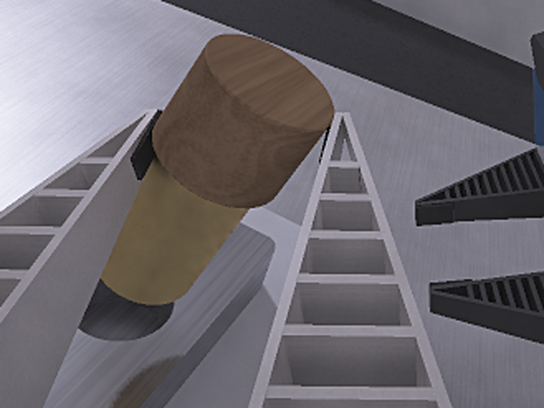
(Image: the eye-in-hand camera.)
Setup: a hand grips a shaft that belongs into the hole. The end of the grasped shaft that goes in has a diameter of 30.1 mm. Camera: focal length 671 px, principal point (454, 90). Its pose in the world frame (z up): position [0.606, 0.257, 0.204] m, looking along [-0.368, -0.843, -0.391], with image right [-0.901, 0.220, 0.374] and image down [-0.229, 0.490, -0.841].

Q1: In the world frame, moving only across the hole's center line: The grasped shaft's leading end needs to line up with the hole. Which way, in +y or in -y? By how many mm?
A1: -y, 4 mm

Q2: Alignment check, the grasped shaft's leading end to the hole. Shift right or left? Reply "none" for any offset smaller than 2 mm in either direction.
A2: Left

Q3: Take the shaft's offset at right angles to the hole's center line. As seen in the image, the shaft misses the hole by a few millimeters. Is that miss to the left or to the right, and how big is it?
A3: To the right, 4 mm

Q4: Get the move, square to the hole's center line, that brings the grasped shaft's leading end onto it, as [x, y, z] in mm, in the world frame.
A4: [3.7, -3.7, 0.0]

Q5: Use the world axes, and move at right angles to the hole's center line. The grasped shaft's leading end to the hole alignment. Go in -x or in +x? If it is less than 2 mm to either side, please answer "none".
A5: +x

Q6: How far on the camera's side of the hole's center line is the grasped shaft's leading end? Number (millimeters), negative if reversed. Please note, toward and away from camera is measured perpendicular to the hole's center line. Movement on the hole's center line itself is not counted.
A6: +4

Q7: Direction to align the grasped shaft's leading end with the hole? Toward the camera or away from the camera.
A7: Away

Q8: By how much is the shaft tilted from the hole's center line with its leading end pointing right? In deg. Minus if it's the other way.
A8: -15

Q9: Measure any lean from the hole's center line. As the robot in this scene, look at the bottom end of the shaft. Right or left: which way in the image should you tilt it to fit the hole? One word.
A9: right

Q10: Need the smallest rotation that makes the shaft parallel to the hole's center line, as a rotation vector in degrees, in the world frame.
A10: [3, 15, 0]

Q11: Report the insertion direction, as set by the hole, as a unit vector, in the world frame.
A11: [0.00, 0.00, -1.00]

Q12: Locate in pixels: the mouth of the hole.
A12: (122, 301)

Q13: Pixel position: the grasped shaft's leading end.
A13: (146, 262)

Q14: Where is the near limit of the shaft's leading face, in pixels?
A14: (135, 302)

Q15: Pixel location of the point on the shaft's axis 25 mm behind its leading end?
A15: (185, 205)

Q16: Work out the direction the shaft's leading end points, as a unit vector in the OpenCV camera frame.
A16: [-0.60, 0.73, 0.32]

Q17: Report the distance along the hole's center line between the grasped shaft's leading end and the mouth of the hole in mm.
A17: 21 mm

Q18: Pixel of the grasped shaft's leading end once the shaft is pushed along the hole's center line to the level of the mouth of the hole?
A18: (132, 312)

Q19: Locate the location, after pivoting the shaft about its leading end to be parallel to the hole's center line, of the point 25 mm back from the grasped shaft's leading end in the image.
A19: (163, 196)

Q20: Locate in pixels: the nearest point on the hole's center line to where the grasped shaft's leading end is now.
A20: (134, 252)
